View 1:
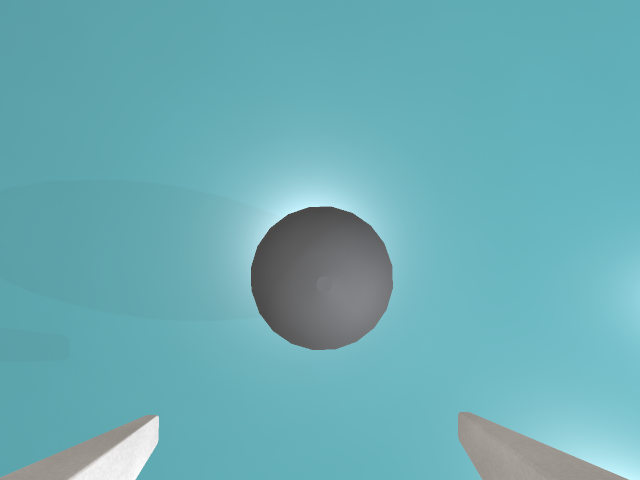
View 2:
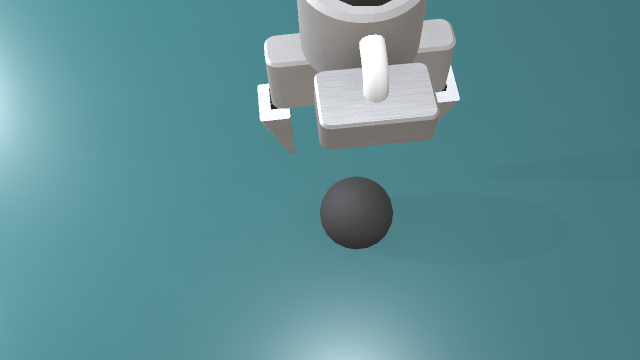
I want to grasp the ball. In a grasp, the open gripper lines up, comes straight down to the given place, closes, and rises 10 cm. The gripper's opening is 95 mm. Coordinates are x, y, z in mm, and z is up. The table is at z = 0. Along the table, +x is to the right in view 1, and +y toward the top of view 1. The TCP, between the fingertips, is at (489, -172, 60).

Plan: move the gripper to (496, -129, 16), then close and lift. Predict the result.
It's held firmly, and lifts cleanly.

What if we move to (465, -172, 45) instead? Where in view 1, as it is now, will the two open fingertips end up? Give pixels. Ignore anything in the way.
(108, 406) and (374, 404)

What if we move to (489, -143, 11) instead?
(205, 309) and (413, 308)

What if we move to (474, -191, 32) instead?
(150, 440) and (391, 437)

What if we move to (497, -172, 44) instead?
(199, 404) and (459, 402)
